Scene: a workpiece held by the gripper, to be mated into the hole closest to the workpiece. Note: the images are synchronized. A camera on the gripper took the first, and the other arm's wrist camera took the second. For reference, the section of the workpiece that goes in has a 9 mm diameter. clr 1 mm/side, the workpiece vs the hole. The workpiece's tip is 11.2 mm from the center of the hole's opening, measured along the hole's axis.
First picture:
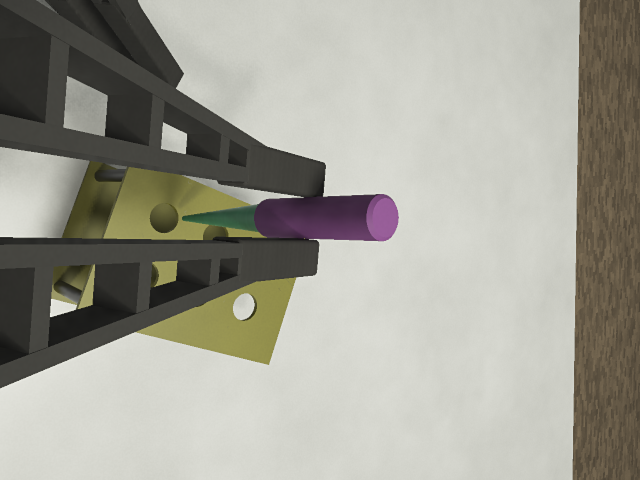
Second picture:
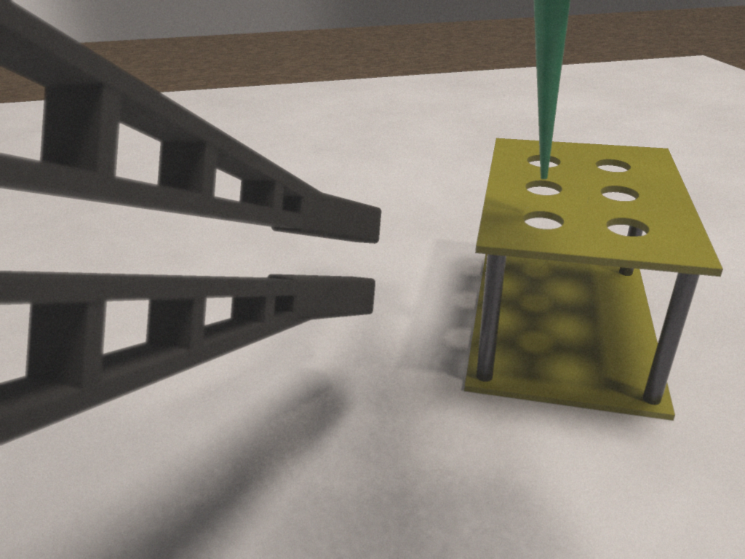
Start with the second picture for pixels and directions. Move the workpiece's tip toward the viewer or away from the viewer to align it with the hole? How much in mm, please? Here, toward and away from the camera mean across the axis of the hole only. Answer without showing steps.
toward, 2 mm
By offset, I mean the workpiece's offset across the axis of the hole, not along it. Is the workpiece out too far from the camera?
Yes
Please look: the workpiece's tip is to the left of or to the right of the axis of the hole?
left
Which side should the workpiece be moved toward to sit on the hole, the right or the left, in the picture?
right
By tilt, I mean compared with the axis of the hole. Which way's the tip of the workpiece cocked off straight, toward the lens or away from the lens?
Toward
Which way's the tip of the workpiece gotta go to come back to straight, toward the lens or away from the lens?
Away
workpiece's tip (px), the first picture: (184, 218)
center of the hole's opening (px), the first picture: (164, 218)
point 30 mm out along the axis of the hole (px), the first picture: (200, 222)
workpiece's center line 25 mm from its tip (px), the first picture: (223, 218)
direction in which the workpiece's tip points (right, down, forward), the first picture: [-0.67, -0.02, 0.74]
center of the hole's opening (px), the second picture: (543, 219)
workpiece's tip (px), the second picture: (544, 178)
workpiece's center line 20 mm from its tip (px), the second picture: (547, 103)
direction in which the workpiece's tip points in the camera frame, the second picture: [0.08, 0.89, 0.45]
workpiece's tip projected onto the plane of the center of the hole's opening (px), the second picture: (538, 215)
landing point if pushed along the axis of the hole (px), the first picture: (171, 216)
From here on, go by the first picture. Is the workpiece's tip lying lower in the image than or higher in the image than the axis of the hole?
higher
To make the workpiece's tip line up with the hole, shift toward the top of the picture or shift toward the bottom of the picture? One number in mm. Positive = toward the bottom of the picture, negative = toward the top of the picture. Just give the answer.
1
